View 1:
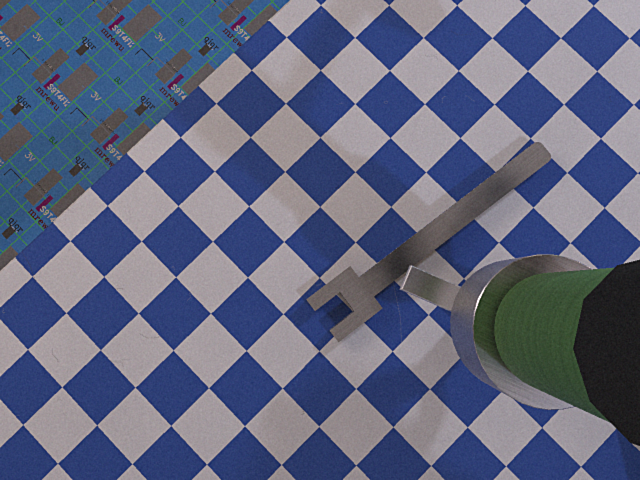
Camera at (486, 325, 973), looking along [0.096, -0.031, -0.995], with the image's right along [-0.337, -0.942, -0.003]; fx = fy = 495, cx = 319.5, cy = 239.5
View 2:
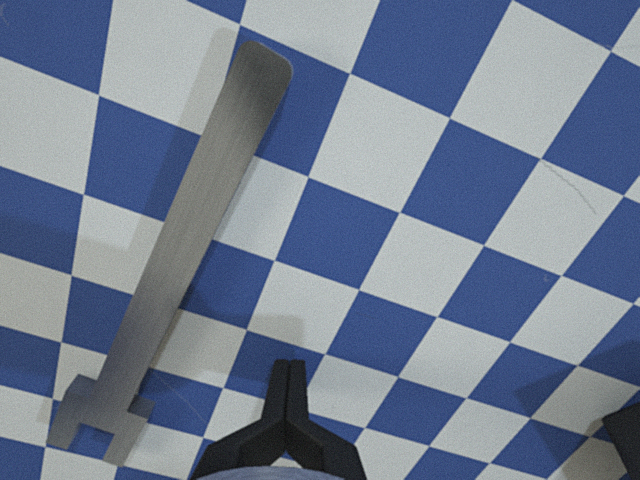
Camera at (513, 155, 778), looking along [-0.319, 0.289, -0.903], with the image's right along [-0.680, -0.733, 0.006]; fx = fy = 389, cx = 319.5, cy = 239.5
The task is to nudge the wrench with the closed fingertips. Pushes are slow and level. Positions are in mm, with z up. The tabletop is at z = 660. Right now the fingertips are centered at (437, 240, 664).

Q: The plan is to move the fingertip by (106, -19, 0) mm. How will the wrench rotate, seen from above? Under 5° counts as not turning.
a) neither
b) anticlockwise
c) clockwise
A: b

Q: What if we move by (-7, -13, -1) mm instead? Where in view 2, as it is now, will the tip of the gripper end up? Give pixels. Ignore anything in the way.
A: (325, 368)

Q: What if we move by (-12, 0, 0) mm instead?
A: (310, 393)
